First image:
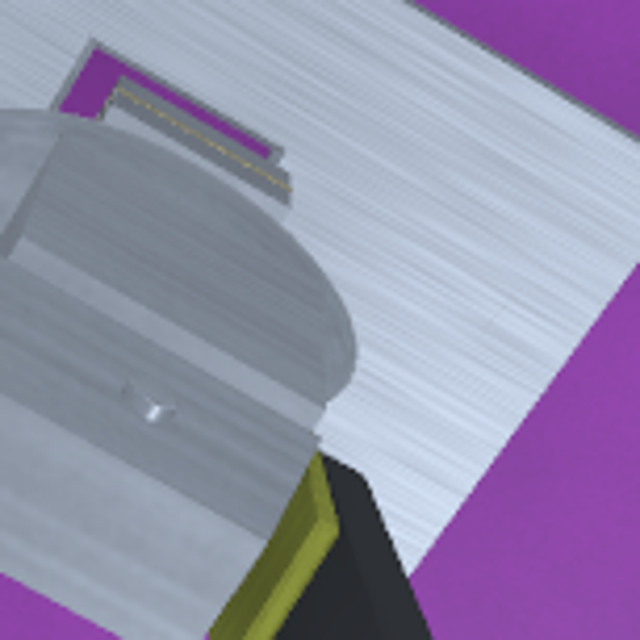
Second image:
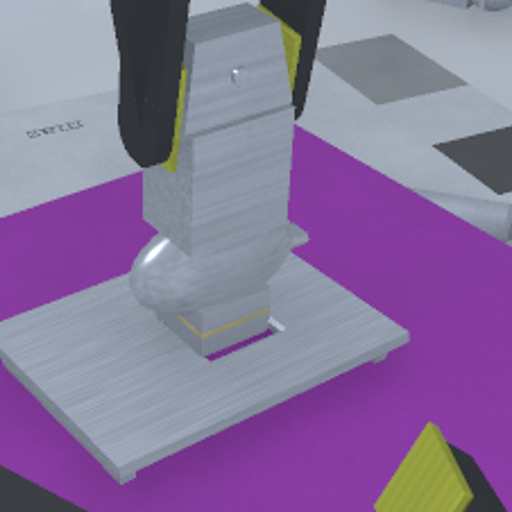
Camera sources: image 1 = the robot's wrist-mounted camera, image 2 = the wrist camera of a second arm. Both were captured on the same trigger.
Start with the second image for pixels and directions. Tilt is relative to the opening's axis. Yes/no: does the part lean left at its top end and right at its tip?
no
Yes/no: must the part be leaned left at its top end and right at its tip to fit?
yes
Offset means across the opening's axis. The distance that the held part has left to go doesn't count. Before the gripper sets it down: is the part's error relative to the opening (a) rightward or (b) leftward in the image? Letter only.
b
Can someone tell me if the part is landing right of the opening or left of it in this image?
It's landing left of it.
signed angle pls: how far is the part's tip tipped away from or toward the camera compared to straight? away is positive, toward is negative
+2°
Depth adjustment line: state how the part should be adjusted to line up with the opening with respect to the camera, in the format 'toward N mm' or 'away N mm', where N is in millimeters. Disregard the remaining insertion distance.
away 1.3 mm
